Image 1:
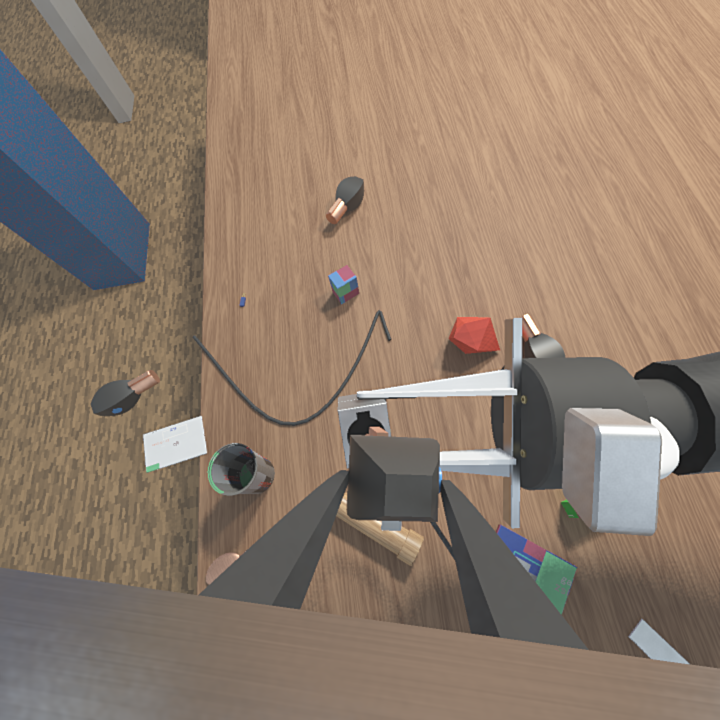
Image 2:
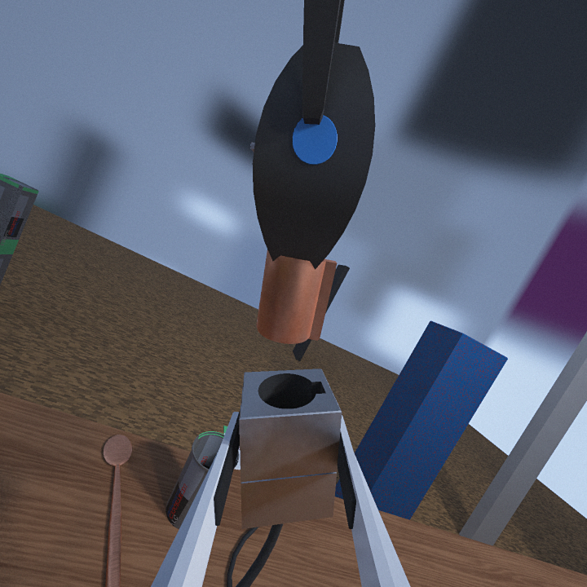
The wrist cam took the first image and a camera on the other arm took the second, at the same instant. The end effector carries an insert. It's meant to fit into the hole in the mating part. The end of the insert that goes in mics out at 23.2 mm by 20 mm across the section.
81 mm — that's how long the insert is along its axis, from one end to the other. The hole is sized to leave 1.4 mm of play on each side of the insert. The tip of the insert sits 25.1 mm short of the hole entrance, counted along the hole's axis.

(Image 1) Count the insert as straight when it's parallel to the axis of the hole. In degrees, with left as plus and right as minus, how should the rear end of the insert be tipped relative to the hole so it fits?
+5°
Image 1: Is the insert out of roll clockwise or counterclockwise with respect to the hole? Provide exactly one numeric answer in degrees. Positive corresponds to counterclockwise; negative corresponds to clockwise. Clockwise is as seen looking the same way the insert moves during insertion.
-12
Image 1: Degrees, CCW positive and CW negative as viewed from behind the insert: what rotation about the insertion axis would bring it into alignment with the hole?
12°
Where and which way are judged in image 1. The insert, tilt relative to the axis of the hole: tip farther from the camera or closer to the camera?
farther
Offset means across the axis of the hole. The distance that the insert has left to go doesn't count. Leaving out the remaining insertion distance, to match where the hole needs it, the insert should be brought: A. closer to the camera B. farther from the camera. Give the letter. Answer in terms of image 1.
A
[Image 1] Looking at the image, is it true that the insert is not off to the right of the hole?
No
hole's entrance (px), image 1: (366, 436)
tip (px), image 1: (372, 452)
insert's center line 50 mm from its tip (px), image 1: (390, 473)
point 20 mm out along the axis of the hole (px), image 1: (369, 446)
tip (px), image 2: (283, 330)
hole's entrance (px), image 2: (287, 389)
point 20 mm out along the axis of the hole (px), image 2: (288, 342)
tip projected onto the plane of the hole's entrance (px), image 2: (282, 391)
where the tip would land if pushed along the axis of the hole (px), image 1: (369, 439)
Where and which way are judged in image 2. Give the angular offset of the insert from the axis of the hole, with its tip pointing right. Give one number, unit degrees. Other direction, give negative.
-8
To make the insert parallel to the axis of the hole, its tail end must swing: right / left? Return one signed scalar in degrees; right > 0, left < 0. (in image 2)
-8
